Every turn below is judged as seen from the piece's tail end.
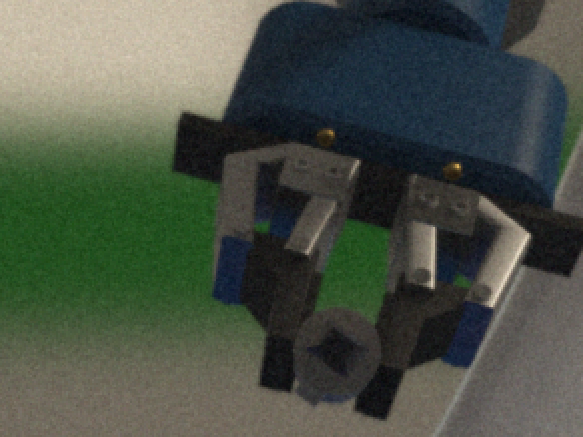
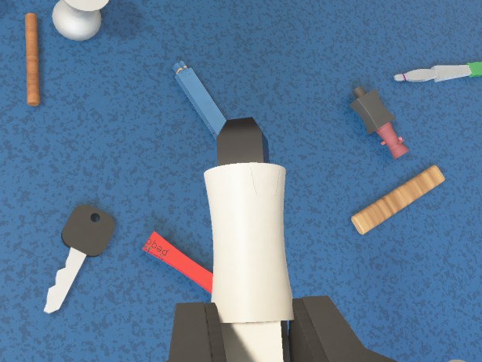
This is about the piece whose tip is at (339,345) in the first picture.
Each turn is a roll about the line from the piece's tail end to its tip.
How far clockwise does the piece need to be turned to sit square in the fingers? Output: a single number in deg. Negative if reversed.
+21
